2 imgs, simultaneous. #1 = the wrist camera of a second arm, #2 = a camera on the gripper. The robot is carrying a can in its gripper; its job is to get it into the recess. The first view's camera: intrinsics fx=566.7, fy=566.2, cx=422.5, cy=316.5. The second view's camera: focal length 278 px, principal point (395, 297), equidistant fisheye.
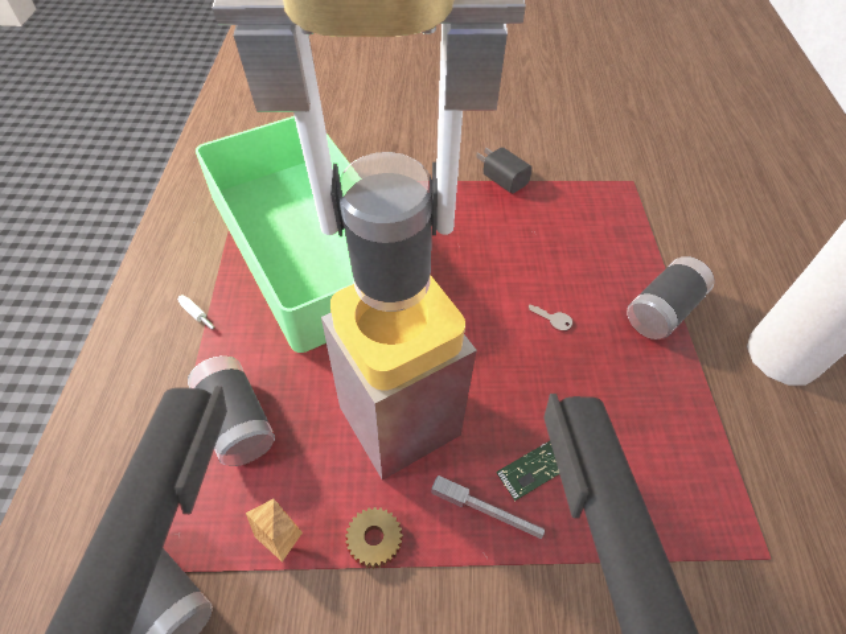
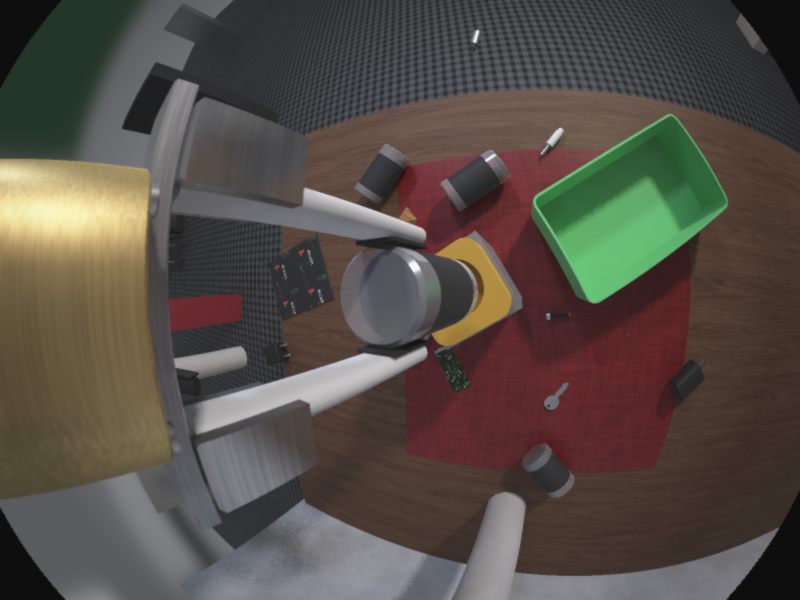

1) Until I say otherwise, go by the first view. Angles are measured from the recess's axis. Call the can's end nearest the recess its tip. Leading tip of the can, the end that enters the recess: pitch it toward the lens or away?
Toward the lens
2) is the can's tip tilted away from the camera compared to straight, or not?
yes
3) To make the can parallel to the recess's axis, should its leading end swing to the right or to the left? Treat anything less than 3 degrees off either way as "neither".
neither
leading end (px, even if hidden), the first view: (392, 281)
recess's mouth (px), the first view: (391, 313)
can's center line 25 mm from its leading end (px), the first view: (390, 253)
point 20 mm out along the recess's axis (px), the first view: (391, 292)
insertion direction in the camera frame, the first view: [-0.02, 0.59, 0.81]
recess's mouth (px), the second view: (454, 288)
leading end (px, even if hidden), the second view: (446, 291)
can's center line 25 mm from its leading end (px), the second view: (430, 292)
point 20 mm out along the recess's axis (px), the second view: (447, 289)
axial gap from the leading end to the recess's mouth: 27.5 mm
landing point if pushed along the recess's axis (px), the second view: (456, 289)
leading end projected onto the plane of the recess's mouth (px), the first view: (393, 311)
